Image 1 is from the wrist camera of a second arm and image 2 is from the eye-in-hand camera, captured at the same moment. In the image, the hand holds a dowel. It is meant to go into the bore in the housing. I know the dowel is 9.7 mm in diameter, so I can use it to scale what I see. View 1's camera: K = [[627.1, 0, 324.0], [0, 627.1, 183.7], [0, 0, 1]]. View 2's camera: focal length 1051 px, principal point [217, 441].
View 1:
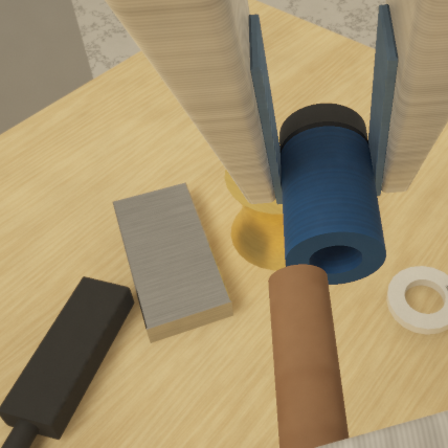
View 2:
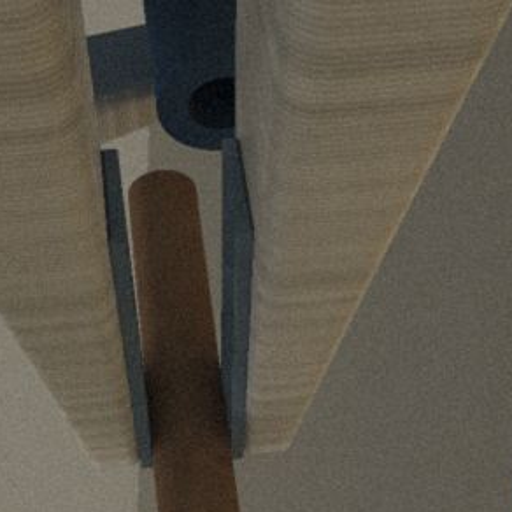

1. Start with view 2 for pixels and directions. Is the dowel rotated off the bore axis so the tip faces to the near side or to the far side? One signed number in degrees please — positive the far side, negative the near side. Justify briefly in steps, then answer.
If it were straight, the dowel would be seen about 51° from end-on
It's seen about 49° from end-on
Its rear end leans 51 - 49 = 2° to the near side, so its tip points to the far side
Answer: 2
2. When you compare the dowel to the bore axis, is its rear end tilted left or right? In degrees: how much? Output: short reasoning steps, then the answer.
Tip at [162, 193]
30 mm back along its center line: [183, 376]
If it were straight, that would be at [185, 381]
The difference has a component of 1.1 px left
At about 7.88 px/mm, that's 1.1 / 7.88 = 0.1 mm
Its rear end leans asin(0.1 / 30) = 0° that way
Answer: 0°
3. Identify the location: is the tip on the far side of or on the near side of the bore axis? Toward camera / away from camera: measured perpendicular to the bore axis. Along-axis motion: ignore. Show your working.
View 2: tip at [162, 193], bore at [223, 104]
View 1: tip at [297, 280], bore at [335, 260]
Let g be the gap along the axis, d the offset away from view 2's camera, and s the offset to the right in view 2
s ≈ -10.2 mm
In view 2 it looks 10.3 mm out along the axis: 0.73 g + 0.68 d + 0.03 s = 10.3
In view 1 it looks -6.5 mm across the axis (right is positive): -1.0 d + 0.04 s = -6.5
Solving: g = 8.9 mm, d = 6.1 mm
Answer: far side
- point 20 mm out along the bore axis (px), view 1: [346, 365]
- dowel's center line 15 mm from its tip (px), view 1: [306, 368]
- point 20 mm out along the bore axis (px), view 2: [242, 221]
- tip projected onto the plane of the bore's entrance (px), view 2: [156, 144]
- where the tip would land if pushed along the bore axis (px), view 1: [295, 234]
